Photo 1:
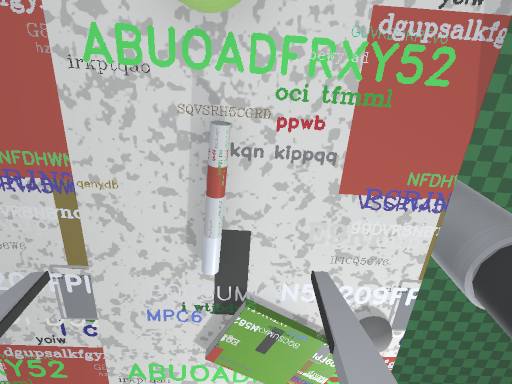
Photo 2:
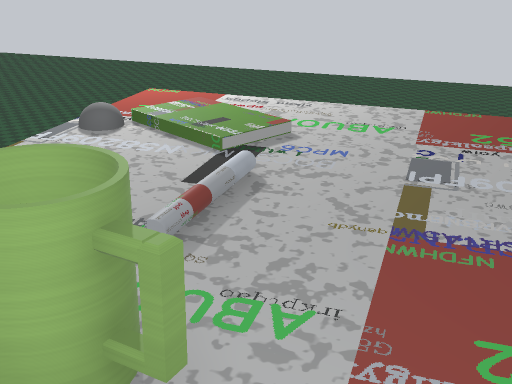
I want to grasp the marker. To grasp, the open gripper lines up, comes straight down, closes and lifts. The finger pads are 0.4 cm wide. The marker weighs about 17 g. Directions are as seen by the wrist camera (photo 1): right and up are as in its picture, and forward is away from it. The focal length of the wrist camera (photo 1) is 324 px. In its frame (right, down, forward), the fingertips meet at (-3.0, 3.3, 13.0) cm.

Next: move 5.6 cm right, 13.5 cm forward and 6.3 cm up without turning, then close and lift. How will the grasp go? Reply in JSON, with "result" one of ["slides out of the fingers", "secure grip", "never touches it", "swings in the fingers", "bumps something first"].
{"result": "bumps something first"}

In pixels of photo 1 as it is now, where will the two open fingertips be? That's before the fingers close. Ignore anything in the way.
(224, 154) and (351, 155)

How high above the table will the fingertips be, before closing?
0.7 cm

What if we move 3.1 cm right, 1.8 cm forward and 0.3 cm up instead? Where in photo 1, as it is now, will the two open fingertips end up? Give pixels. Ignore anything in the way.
(143, 258) and (372, 258)

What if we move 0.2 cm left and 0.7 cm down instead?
(45, 293) and (306, 293)

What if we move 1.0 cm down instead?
(50, 299) and (312, 298)

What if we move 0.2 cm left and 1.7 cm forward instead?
(68, 265) and (299, 265)

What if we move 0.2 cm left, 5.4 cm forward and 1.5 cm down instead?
(107, 277) and (291, 276)

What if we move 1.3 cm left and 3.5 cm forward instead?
(67, 257) and (273, 257)
